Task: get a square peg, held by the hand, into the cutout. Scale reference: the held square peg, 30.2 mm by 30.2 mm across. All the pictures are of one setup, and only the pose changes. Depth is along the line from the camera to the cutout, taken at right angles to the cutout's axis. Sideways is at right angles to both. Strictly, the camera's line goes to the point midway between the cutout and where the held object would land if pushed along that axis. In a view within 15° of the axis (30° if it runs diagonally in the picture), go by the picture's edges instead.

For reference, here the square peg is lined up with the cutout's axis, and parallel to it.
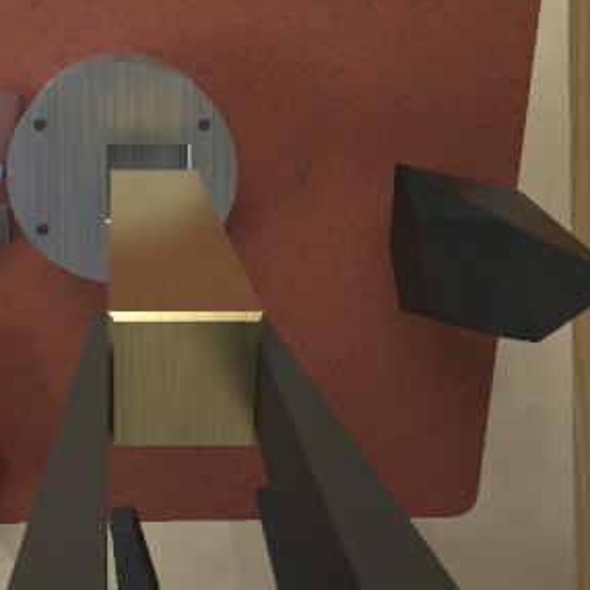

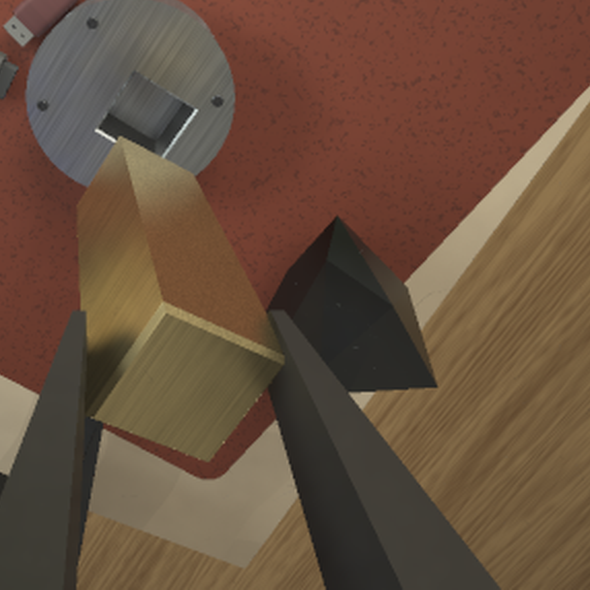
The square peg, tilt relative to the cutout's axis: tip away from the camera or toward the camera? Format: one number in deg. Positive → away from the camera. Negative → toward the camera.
+1
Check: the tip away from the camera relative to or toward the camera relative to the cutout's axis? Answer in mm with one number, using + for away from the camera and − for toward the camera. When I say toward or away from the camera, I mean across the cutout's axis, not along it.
+5.1
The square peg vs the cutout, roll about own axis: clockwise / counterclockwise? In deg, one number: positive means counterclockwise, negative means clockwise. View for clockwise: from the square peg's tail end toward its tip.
+1
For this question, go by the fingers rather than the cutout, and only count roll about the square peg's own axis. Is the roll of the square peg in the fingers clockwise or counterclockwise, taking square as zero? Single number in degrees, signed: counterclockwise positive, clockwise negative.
-30
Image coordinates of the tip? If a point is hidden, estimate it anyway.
(134, 187)
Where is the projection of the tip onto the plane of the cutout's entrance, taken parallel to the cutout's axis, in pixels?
(138, 130)

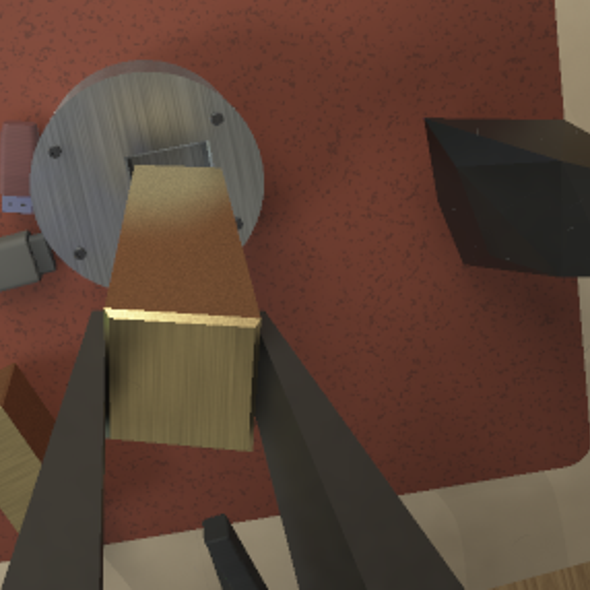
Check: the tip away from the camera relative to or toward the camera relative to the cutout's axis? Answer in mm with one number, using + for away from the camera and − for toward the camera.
-2.9
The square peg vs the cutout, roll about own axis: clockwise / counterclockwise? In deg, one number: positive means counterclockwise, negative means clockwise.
-12
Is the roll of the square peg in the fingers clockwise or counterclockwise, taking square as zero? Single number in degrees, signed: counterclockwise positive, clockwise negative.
0
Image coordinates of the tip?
(176, 205)
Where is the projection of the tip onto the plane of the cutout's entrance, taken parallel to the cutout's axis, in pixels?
(171, 182)

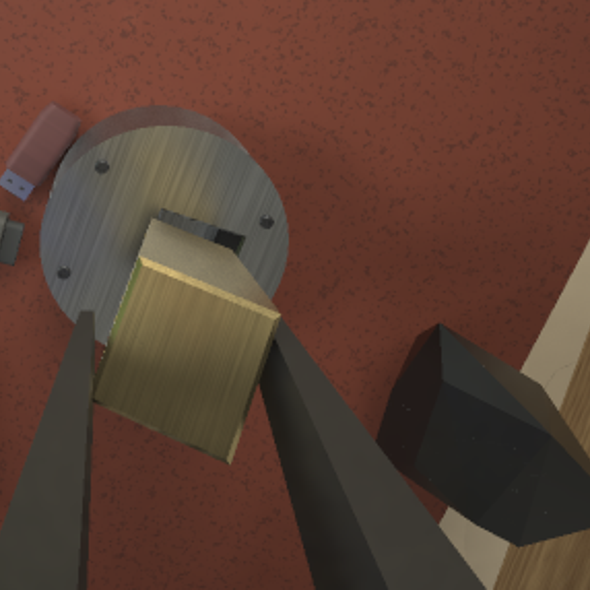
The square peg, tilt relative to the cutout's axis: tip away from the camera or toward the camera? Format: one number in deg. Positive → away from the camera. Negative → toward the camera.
+19
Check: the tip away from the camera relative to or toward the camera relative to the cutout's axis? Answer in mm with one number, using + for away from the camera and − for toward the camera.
-2.9
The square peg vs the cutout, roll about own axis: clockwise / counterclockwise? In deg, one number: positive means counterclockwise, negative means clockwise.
-1
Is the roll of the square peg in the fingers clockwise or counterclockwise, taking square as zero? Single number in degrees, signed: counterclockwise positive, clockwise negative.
-21
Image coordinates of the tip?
(176, 272)
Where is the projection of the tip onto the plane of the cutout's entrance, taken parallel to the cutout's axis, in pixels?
(173, 258)

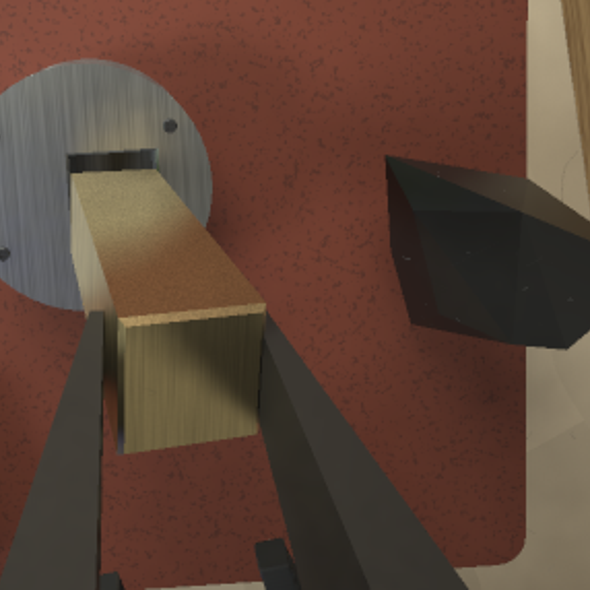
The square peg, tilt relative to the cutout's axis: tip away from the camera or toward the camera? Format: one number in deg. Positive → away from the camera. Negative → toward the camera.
-4
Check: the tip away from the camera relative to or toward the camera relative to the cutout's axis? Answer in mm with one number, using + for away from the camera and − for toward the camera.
+2.9
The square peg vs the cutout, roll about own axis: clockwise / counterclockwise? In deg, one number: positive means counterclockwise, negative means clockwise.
-4
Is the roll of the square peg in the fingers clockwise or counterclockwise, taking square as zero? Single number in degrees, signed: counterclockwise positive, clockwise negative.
0
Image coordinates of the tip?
(113, 210)
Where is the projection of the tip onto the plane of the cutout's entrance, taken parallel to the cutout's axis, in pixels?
(113, 203)

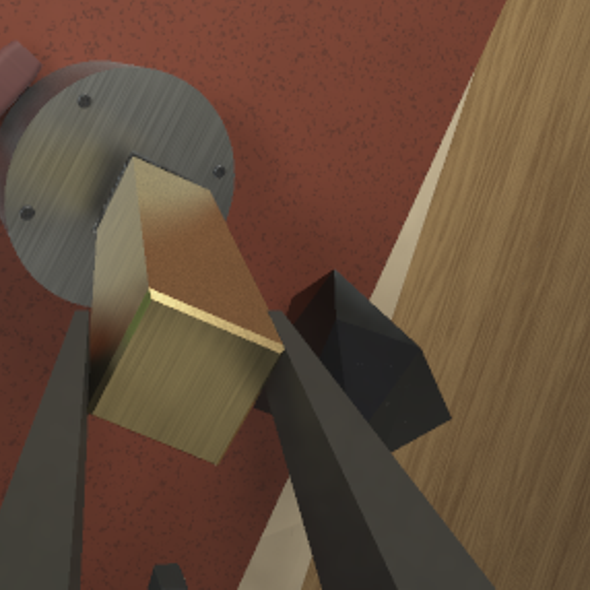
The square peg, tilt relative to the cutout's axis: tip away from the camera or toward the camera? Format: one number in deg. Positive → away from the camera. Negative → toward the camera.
+14
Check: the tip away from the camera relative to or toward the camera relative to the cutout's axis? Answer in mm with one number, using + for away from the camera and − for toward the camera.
-6.5
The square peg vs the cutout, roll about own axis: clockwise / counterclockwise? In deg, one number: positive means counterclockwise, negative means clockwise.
+5
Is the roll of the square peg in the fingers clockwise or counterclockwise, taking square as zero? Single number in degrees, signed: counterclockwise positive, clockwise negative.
-25
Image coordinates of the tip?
(152, 208)
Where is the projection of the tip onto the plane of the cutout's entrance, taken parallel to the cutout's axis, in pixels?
(137, 196)

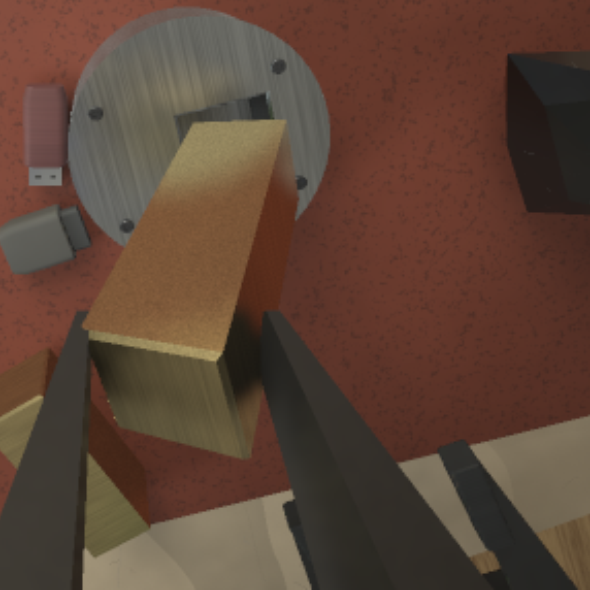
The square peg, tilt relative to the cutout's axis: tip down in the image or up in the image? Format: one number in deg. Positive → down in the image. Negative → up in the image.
-14
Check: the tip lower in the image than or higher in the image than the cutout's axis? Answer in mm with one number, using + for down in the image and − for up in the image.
-0.8
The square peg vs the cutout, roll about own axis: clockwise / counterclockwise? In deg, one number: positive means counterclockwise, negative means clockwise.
-1
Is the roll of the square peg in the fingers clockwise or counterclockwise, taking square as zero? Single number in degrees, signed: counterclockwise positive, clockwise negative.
+16
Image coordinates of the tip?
(246, 158)
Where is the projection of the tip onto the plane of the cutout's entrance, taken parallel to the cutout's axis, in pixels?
(236, 145)

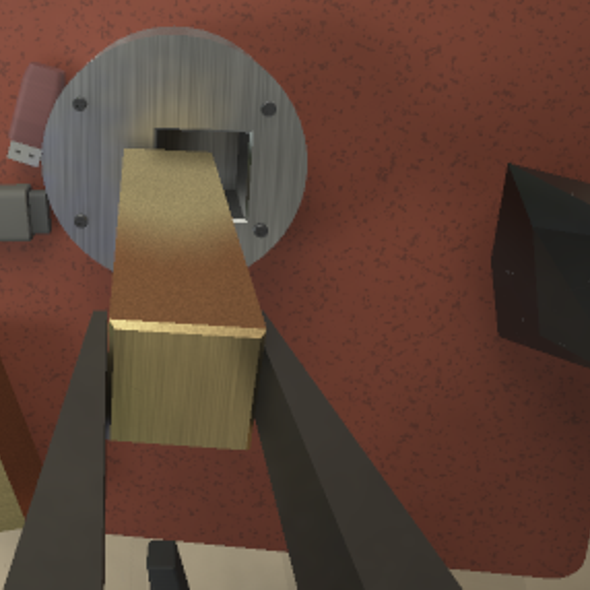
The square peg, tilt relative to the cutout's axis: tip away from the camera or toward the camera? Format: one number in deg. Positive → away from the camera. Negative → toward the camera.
-5
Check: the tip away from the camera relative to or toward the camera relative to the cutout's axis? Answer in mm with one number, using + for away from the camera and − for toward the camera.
+3.4
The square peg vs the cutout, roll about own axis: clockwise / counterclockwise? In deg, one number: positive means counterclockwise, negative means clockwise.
-2
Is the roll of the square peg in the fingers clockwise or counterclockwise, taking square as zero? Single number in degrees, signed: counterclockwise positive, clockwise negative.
-2
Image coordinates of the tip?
(164, 188)
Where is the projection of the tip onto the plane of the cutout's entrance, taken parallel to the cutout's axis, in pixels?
(164, 185)
